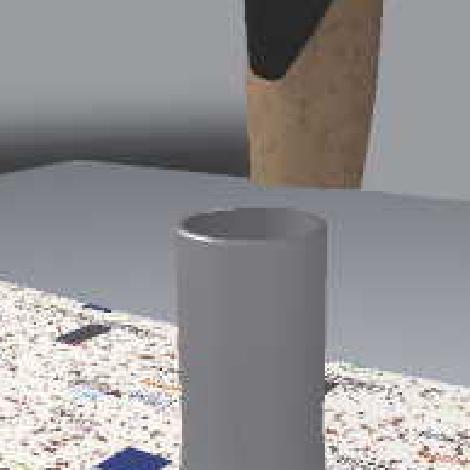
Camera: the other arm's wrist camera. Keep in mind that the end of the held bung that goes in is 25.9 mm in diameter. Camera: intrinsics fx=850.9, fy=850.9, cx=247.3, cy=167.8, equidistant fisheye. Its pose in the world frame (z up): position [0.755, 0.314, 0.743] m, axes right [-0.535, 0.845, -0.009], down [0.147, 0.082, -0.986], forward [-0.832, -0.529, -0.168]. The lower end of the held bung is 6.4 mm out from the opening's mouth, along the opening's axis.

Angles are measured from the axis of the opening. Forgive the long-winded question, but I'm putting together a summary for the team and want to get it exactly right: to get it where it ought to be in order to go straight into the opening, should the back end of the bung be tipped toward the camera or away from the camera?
Toward
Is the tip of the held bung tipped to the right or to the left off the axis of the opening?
Left
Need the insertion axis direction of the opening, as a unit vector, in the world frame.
[0.00, 0.00, -1.00]
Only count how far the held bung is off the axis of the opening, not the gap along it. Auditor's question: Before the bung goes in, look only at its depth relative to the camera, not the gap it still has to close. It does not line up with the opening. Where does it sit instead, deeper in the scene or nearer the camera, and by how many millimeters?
Deeper in the scene, 5.3 mm
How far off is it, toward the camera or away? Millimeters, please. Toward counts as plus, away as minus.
-5.3 mm
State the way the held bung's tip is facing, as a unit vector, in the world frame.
[0.15, 0.03, -0.99]
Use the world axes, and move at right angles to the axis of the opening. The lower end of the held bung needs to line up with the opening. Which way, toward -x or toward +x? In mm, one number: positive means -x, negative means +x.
-10.0
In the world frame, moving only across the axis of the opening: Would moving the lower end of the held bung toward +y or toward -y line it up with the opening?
-y
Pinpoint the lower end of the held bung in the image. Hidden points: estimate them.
(306, 185)
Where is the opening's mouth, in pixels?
(250, 222)
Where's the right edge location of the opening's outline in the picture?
(318, 222)
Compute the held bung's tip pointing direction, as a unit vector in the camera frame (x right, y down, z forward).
[-0.05, 1.00, 0.03]
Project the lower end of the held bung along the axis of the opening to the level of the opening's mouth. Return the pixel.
(306, 216)
